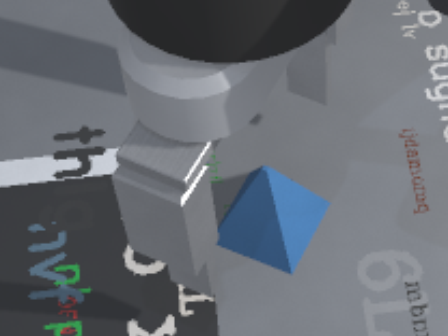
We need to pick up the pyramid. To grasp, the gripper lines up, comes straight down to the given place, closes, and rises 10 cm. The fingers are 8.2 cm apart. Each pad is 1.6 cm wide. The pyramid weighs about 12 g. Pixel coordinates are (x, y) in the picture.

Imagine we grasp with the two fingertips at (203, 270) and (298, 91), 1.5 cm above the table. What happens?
It's held firmly, and lifts cleanly.
